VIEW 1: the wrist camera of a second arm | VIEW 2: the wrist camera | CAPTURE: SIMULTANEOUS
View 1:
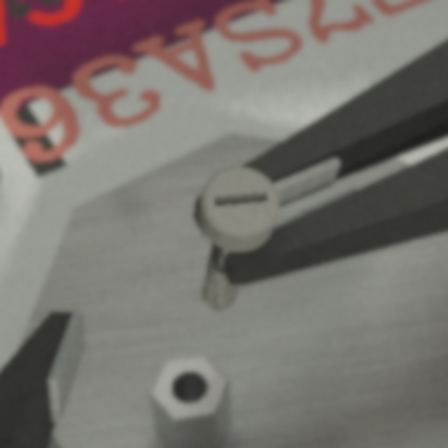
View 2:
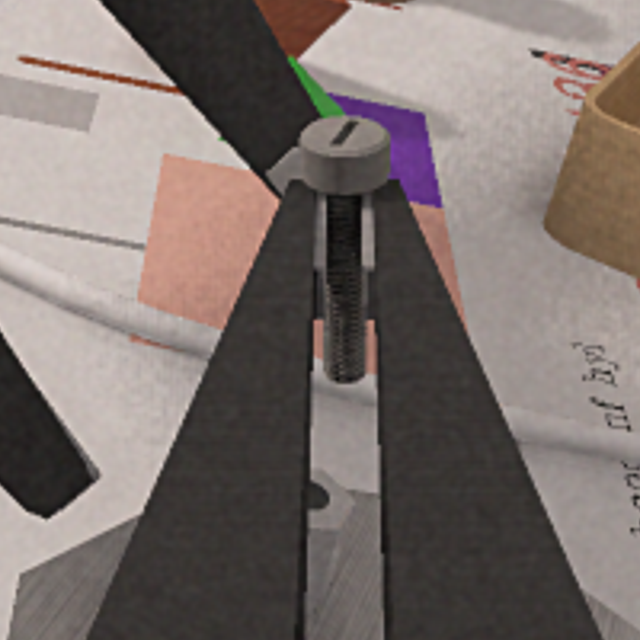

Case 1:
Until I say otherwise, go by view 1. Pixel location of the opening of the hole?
[189, 387]
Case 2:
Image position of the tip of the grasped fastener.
[219, 295]
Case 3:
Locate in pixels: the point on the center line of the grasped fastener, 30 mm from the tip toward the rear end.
[240, 199]
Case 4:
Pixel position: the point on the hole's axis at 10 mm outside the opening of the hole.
[186, 353]
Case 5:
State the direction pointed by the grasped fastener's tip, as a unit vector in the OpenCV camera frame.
[-0.14, 0.43, 0.89]
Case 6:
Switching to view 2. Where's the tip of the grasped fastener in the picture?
[344, 372]
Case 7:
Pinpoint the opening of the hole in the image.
[306, 494]
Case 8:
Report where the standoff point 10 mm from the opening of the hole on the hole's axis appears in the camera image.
[325, 428]
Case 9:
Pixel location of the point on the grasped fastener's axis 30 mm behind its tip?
[345, 133]
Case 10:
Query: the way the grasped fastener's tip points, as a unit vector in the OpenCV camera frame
[0.00, 0.91, 0.40]
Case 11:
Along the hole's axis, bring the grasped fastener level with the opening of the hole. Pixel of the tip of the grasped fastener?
[301, 525]
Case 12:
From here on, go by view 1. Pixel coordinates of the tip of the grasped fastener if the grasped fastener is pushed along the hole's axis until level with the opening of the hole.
[223, 374]
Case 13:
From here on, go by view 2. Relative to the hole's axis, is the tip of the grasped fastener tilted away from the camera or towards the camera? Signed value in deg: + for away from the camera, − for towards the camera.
+2.8
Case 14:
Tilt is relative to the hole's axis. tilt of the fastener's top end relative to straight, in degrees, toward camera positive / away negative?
+2.8°
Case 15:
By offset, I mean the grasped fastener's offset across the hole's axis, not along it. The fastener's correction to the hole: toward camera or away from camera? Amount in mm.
Away from camera, 5.8 mm.
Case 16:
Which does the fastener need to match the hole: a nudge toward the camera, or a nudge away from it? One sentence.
It needs a nudge away from the camera.
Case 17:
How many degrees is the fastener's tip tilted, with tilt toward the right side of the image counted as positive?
13.3°
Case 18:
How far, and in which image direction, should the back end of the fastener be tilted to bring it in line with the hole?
13.3° to the right
